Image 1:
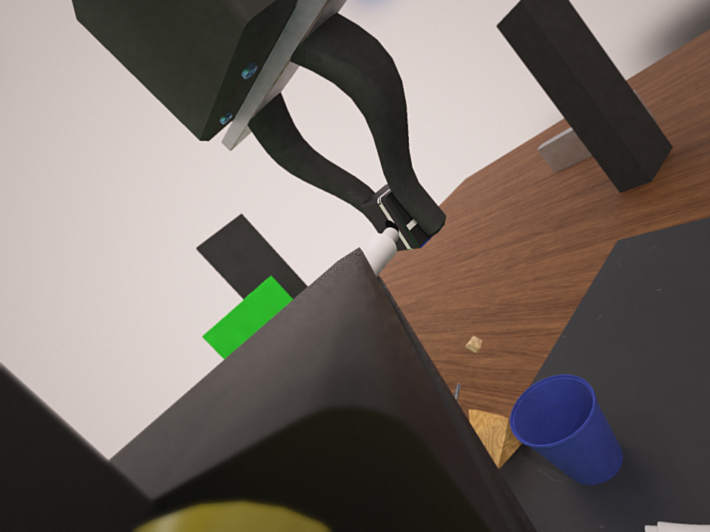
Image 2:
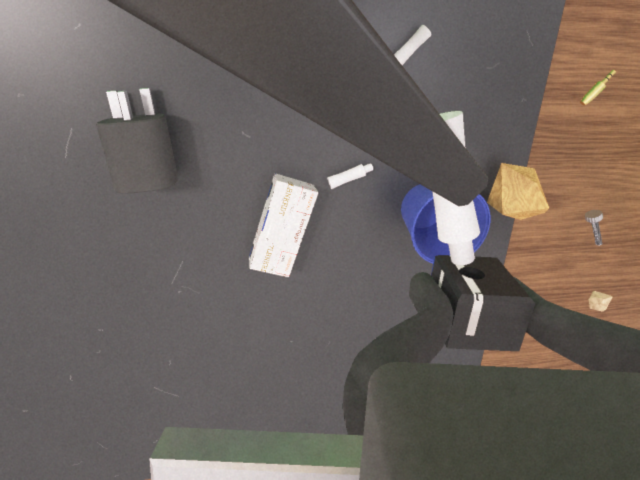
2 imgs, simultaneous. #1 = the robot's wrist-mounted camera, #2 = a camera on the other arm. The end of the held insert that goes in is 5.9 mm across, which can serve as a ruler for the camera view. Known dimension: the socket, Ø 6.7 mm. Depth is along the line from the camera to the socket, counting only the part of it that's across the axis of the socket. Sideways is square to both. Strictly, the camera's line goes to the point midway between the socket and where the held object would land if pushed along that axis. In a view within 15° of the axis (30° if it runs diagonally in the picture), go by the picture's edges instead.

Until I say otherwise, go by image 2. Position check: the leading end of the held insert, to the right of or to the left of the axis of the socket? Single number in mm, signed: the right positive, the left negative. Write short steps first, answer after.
Tip at (463, 259), socket at (471, 272)
Gap along the axis ≈ 3.3 mm
Pushed straight in, it lands at (460, 270)
Its miss has a component of 11.5 px to the left
Scale that way ≈ 3.96 px/mm
Offset = 11.5 / 3.96 = 2.9 mm
Answer: -2.9
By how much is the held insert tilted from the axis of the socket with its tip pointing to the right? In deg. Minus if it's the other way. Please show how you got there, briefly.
Tip at (463, 259)
10 mm back along its center line: (457, 226)
If it were straight, that would be at (470, 225)
The difference has a component of 13.0 px to the left
At about 4.11 px/mm, that's 13.0 / 4.11 = 3.2 mm
Its tail end leans asin(3.2 / 10) = 19° that way, so its tip points to the right
Answer: 19
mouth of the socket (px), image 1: (391, 227)
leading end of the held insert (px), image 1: (391, 234)
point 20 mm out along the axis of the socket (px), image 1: (355, 260)
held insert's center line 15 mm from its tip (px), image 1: (374, 258)
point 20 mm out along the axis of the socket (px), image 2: (489, 202)
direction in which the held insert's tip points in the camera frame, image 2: [0.28, 0.88, 0.38]
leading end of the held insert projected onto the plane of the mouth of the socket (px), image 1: (397, 228)
